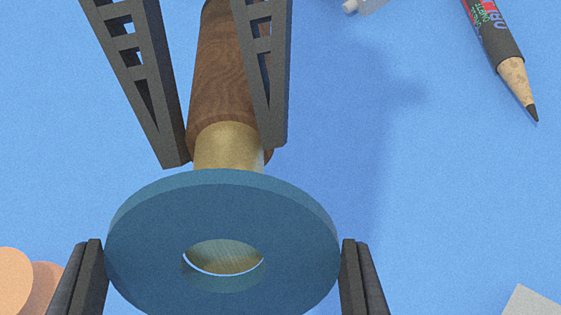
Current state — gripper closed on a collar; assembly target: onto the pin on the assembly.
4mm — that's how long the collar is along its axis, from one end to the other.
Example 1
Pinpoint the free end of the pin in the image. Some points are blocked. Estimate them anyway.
(224,249)

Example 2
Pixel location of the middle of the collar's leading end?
(223,250)

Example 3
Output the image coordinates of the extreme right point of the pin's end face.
(265,251)

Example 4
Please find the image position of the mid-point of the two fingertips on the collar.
(222,258)

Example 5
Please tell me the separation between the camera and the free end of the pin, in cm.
13.0 cm

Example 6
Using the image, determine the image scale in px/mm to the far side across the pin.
3.1

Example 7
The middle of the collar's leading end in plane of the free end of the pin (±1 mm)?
Yes

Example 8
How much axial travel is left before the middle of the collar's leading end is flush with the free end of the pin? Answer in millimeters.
0.2 mm
